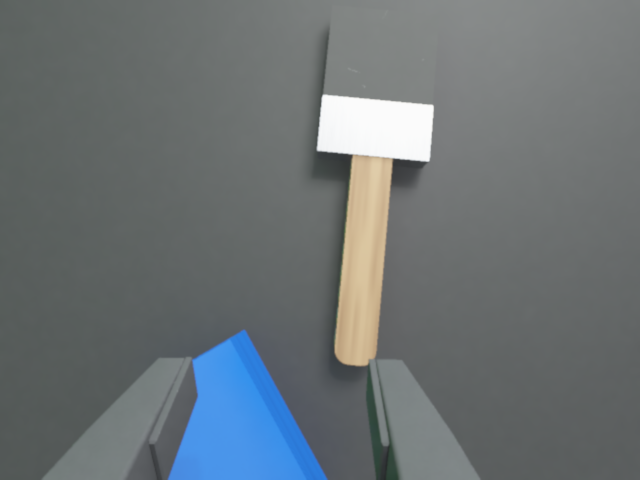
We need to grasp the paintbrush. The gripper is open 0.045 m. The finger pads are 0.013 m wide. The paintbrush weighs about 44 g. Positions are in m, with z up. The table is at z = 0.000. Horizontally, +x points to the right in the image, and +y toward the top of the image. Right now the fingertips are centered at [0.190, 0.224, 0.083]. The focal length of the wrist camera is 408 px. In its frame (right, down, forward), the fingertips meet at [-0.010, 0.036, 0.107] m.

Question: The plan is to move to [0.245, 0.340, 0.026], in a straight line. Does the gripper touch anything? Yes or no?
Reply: No
